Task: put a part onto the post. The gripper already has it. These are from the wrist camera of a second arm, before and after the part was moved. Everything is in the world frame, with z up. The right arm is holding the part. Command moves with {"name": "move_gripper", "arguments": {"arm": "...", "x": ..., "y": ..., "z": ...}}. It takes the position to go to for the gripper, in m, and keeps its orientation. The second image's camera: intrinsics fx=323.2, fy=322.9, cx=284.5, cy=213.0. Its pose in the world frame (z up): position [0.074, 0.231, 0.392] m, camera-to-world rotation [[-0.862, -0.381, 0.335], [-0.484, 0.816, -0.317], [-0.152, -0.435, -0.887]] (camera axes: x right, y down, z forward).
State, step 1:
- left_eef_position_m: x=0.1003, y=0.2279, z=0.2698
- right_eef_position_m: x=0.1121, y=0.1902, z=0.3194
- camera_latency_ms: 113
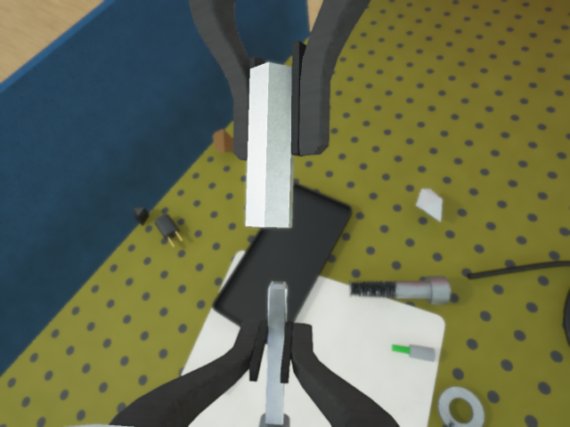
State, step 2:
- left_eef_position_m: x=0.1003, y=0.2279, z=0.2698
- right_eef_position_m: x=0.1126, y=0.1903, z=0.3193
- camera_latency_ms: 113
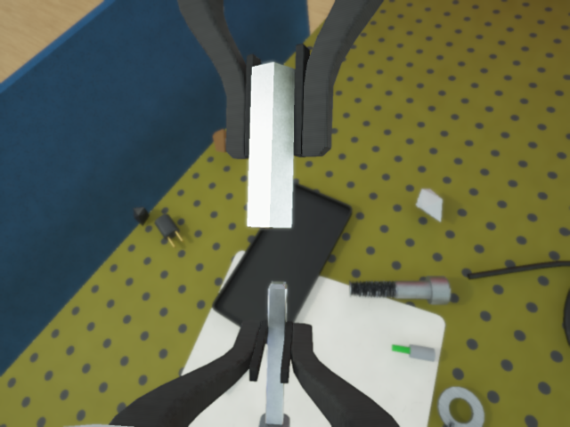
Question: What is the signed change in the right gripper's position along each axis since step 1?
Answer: x=0.0005, y=0.0001, z=-0.0001
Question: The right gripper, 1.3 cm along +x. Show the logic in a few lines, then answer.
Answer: Now at x=0.1126, y=0.1903, z=0.3193
Move by x=0.0130, y=0.0000, z=0.0000
x: 0.1126 + 0.0130 = 0.1256
y: 0.1903 + 0.0000 = 0.1903
z: 0.3193 + 0.0000 = 0.3193
Final answer: {"name": "move_gripper", "arguments": {"arm": "right", "x": 0.1256, "y": 0.1903, "z": 0.3193}}
